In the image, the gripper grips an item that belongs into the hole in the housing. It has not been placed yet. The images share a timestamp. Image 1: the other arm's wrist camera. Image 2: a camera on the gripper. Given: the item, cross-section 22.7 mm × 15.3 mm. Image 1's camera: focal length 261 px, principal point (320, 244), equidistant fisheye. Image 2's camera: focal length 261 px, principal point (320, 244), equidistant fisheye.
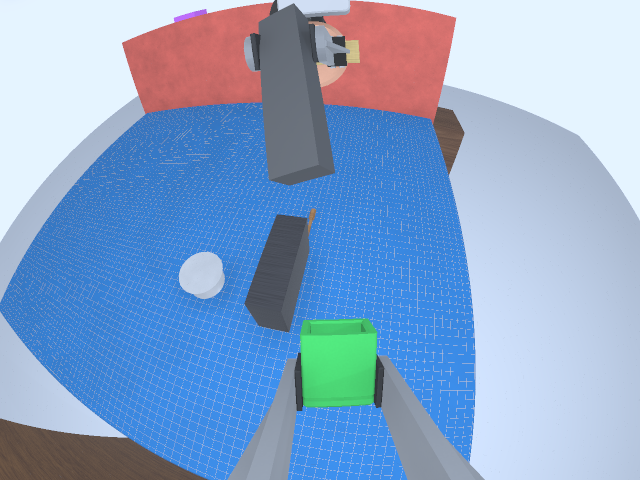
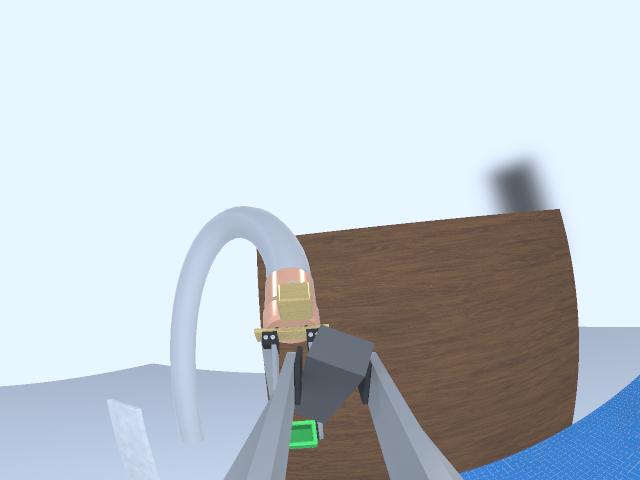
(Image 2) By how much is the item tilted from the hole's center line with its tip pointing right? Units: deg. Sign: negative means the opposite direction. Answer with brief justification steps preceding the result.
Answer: Tip at (312, 408)
50 mm back along its center line: (323, 387)
If it were straight, that would be at (312, 388)
The difference has a component of 11.5 px right
At about 1.92 px/mm, that's 11.5 / 1.92 = 6.0 mm
Its rear end leans asin(6.0 / 50) = 7° that way, so its tip points left
Answer: -7

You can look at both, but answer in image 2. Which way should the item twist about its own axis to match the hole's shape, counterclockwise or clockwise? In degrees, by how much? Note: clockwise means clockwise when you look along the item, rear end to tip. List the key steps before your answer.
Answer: Across its tip, its midline runs from (297, 403) to (328, 414)
Matched to the hole, that would run from (296, 409) to (329, 407)
So it's rolled about 27° clockwise
Answer: 27° counterclockwise

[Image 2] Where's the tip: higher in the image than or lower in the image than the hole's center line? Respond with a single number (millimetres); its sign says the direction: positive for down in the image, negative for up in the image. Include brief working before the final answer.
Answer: Tip at (312, 408), hole at (298, 433)
Gap along the axis ≈ 63.7 mm
Pushed straight in, it lands at (313, 423)
Its miss has a component of 10.0 px up in the image
Scale that way ≈ 1.02 px/mm
Offset = 10.0 / 1.02 = 9.8 mm
Answer: -9.8

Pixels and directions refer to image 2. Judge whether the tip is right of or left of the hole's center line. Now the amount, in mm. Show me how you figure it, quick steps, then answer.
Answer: Tip at (312, 408), hole at (298, 433)
Gap along the axis ≈ 63.7 mm
Pushed straight in, it lands at (313, 423)
Its miss has a component of 14.2 px right
Scale that way ≈ 1.12 px/mm
Offset = 14.2 / 1.12 = 12.7 mm
Answer: 12.7 mm right

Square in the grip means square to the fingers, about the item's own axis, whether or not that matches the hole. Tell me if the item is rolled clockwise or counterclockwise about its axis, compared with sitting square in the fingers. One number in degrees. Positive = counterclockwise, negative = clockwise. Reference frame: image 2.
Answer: -20

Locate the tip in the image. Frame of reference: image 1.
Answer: (302, 176)

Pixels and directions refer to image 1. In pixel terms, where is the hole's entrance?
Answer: (337, 326)

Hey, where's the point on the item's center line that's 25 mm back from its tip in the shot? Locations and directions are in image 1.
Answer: (295, 122)

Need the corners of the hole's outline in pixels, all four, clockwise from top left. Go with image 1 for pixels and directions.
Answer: (310, 321), (361, 320), (367, 330), (309, 332)

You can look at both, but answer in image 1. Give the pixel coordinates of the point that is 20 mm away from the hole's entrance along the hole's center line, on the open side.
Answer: (337, 281)

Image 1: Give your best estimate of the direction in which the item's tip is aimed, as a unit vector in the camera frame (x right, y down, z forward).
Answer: [0.14, 0.99, -0.02]

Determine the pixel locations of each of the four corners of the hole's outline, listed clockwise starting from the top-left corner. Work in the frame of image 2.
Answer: (284, 425), (311, 424), (313, 440), (286, 442)

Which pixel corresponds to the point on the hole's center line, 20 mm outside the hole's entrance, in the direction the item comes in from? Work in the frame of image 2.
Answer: (297, 430)

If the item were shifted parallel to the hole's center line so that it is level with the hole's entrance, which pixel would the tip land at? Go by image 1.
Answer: (305, 332)

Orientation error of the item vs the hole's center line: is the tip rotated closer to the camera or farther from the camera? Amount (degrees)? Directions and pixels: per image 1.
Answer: 0°
